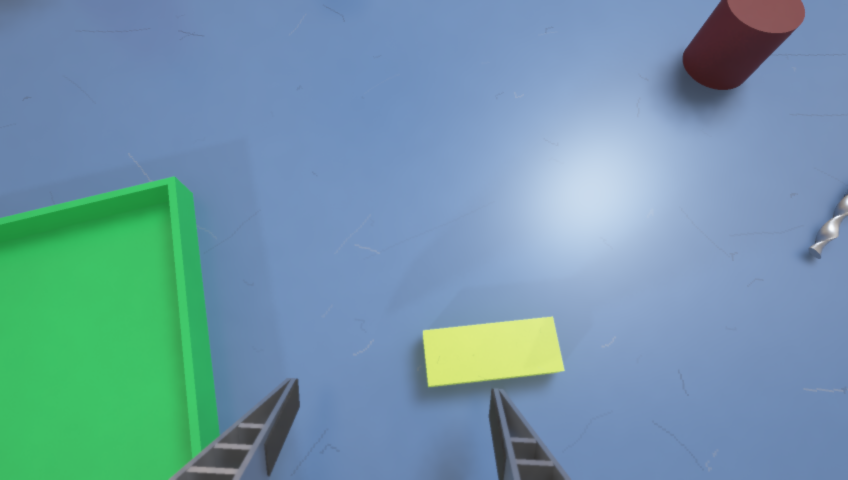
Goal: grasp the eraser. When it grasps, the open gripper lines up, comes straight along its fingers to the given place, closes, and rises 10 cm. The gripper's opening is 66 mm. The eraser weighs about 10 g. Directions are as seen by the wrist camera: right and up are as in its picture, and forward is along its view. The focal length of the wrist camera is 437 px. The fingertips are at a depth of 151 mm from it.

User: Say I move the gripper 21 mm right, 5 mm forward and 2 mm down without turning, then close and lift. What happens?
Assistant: The fingers miss it, and close on air.
